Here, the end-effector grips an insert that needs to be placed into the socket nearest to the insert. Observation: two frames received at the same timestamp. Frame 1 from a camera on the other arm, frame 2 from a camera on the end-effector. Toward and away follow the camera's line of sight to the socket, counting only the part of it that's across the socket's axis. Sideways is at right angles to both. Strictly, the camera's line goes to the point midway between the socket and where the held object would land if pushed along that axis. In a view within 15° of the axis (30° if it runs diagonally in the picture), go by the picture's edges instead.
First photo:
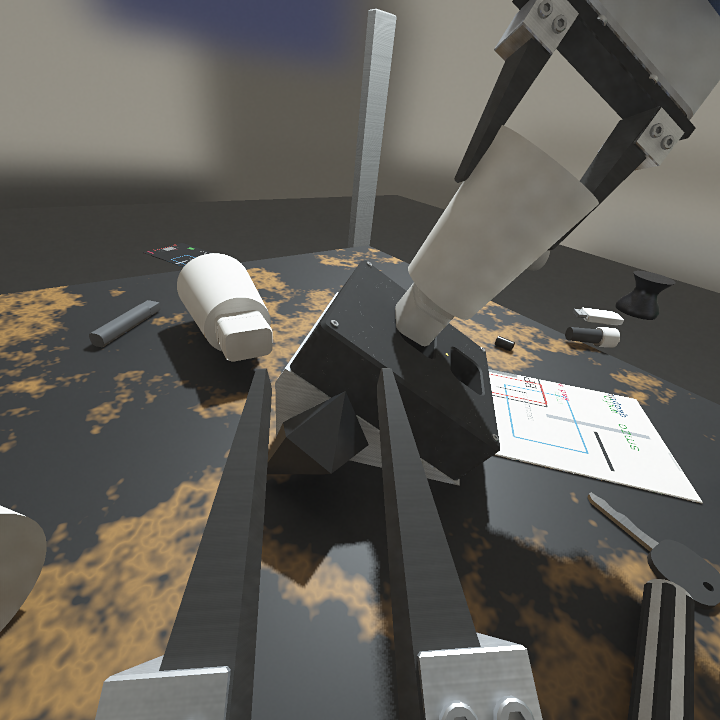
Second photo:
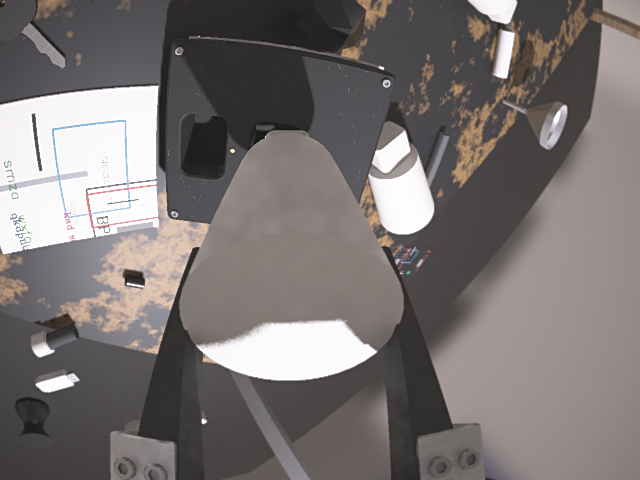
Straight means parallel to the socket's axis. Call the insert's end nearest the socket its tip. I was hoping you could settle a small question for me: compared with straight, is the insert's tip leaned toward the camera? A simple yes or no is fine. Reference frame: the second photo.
Yes

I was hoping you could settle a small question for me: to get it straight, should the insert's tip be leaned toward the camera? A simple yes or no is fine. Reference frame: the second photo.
No

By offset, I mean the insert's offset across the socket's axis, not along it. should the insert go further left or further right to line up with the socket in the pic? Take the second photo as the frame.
further left

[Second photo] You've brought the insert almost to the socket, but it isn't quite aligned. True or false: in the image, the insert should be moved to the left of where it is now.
True

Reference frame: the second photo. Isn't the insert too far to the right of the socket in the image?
Yes

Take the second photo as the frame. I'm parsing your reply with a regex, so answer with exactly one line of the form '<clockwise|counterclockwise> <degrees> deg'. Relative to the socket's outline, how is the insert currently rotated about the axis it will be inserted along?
counterclockwise 9 deg

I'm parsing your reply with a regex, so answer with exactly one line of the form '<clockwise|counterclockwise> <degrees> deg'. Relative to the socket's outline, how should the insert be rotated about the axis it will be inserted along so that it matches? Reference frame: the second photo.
clockwise 9 deg
